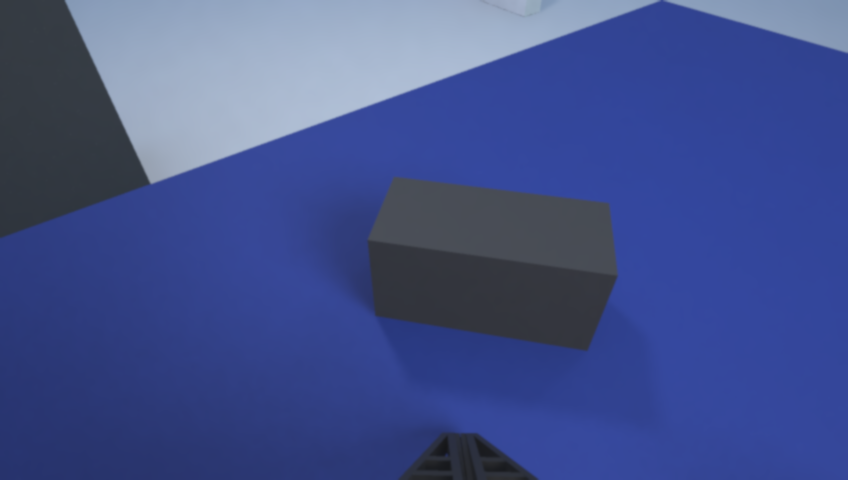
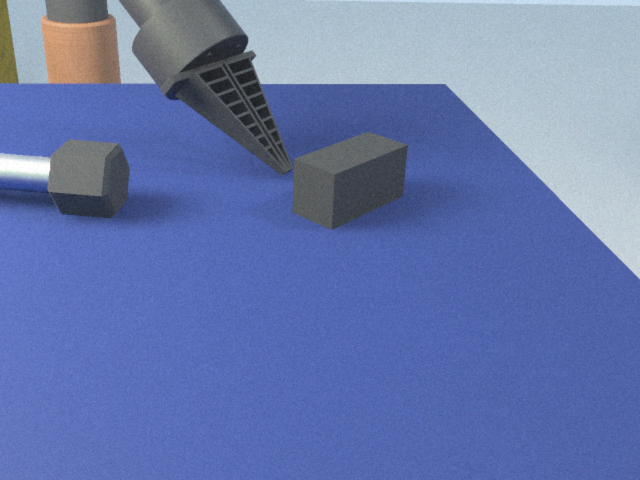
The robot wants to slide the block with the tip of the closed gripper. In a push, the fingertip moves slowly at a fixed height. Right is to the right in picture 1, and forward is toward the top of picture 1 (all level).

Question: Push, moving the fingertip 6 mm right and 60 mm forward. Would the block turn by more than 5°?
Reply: Yes.

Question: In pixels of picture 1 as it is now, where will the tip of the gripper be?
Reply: (466, 289)
